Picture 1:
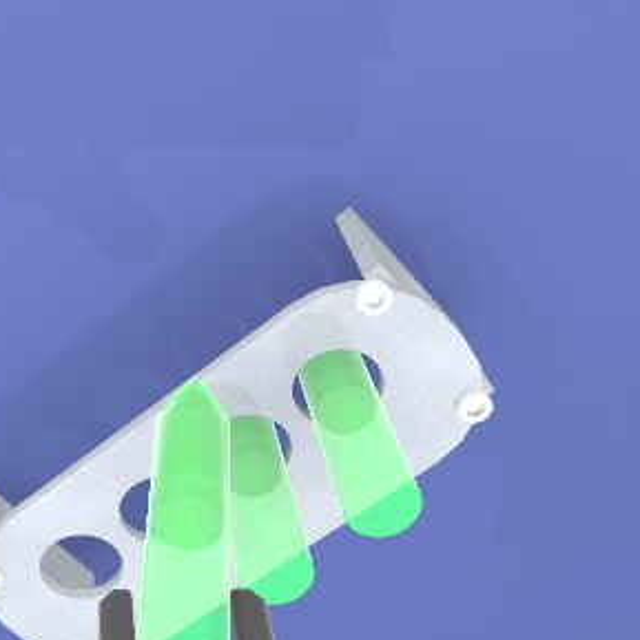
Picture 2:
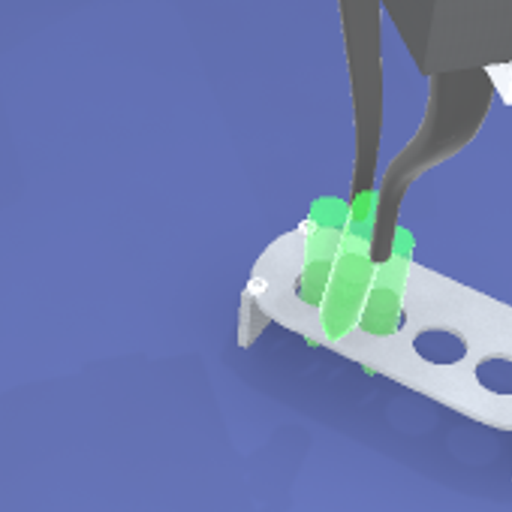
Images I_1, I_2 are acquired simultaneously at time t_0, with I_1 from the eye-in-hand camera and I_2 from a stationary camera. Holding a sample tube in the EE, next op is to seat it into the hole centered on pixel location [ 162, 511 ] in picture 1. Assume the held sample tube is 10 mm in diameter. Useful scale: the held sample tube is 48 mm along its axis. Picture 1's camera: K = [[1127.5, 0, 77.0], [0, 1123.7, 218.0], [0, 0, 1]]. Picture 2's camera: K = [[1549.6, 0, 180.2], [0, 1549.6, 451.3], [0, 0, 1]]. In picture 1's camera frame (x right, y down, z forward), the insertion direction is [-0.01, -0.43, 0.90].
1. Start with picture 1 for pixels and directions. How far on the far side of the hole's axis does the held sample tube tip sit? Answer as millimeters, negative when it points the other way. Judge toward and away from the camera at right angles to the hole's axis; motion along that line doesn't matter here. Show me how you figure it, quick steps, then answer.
Picture 1: leading end at (195, 385), hole at (162, 511)
Picture 2: leading end at (331, 337), hole at (440, 344)
Let g be the gap along the axis, d the offset away from picture 1's camera, and s the offset to the right in picture 1
s ≈ 7.4 mm
In picture 1 it looks -16.7 mm out along the axis: 0.65 g + 0.76 d - 0.02 s = -16.7
In picture 2 it looks -25.7 mm across the axis (right is positive): 0.78 d - 0.62 s = -25.7
Solving: g = 6.2 mm, d = -27.1 mm
Answer: -27.1
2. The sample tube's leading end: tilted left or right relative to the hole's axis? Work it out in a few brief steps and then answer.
Leading end at (195, 385)
30 mm back along its center line: (187, 541)
If it were straight, that would be at (220, 530)
The difference has a component of 34.0 px left
At about 8.53 px/mm, that's 34.0 / 8.53 = 4.0 mm
Its back end leans asin(4.0 / 30) = 8° that way, so its leading end points right
Answer: right
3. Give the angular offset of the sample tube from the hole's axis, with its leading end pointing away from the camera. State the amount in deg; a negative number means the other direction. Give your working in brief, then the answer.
If it were straight, the sample tube would be seen about 35° from end-on
It's seen about 38° from end-on
Its back end leans 38 - 35 = 3° away from the camera, so its leading end points towards the camera
Answer: -3
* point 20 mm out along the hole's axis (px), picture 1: (172, 605)
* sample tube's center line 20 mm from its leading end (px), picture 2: (348, 287)
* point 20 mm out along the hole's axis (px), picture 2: (453, 288)
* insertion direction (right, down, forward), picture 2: [-0.02, 0.61, 0.79]
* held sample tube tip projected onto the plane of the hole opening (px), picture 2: (329, 353)
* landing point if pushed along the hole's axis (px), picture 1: (191, 362)
